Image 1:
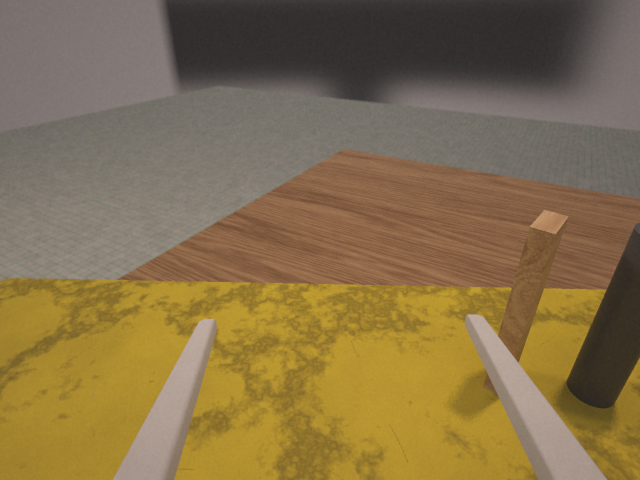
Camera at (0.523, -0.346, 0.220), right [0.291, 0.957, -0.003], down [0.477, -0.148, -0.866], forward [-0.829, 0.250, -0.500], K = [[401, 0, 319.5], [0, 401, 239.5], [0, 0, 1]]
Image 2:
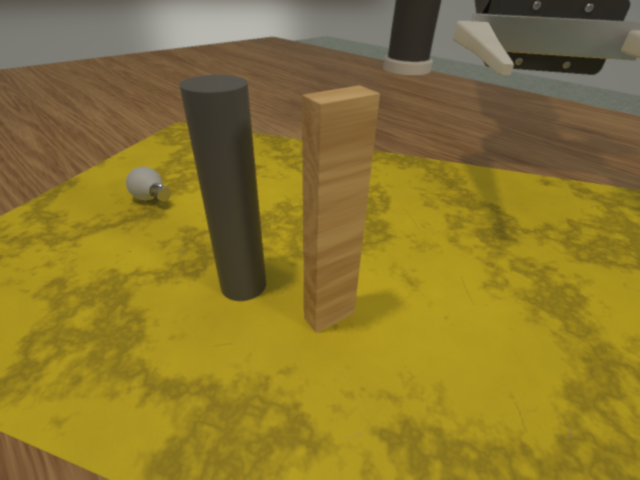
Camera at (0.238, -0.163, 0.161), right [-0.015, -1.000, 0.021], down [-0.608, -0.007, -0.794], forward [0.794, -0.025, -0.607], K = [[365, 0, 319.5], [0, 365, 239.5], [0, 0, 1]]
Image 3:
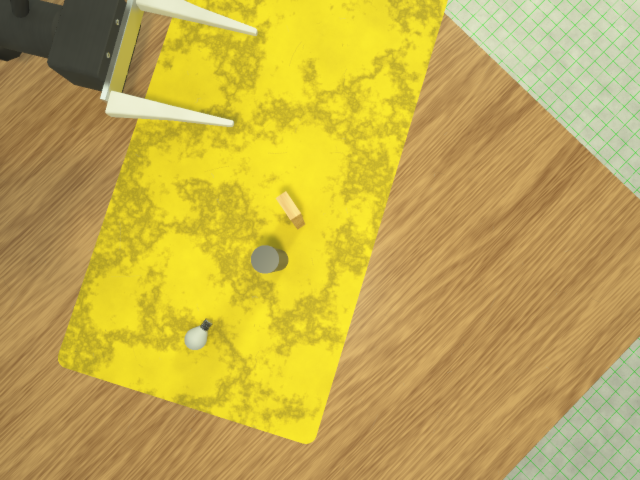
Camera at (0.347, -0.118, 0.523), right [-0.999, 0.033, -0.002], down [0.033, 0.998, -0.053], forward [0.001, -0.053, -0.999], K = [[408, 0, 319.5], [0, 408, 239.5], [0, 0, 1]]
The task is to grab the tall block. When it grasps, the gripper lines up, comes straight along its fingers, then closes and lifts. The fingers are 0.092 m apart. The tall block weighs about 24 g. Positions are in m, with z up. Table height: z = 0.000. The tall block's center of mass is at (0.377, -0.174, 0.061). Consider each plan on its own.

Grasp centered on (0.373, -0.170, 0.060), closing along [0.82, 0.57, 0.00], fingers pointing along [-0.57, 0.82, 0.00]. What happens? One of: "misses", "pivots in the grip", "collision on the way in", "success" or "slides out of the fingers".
success

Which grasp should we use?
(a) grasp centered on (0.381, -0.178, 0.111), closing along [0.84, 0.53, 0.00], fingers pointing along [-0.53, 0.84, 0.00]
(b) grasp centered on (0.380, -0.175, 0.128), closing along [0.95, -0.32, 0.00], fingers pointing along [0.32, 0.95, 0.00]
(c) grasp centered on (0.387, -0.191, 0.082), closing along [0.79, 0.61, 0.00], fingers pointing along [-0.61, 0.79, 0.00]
(a)

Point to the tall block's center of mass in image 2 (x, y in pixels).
(334, 229)
